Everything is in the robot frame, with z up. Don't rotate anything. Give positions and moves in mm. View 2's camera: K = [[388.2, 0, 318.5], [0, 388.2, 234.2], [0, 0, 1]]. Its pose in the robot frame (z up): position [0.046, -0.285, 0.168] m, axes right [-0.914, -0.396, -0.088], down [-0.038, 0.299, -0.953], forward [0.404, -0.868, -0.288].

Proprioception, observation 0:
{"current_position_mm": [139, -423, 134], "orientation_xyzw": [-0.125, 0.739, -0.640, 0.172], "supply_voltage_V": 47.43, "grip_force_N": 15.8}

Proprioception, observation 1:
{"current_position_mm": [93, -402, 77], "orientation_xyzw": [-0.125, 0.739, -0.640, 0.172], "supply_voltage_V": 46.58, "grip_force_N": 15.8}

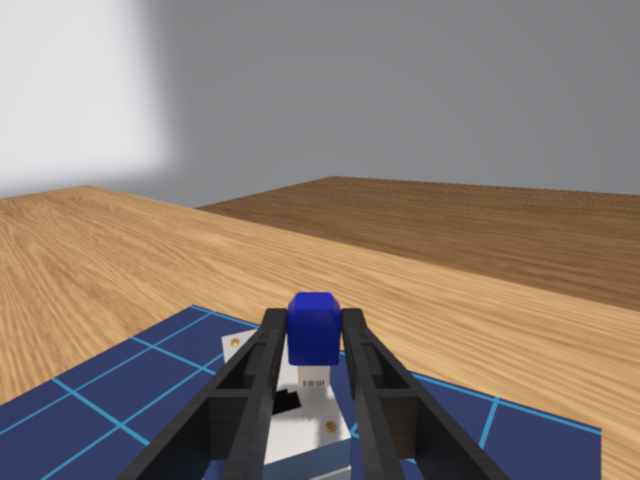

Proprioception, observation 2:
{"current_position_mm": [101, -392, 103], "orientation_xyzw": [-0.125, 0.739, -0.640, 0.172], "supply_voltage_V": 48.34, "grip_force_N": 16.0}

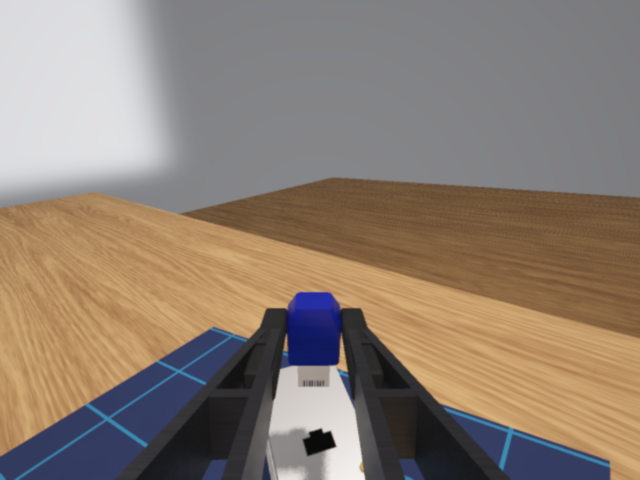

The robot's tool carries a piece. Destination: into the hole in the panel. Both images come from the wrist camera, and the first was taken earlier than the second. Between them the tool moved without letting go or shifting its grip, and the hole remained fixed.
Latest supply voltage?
48.34 V
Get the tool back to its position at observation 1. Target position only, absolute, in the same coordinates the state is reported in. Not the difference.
[93, -402, 77]
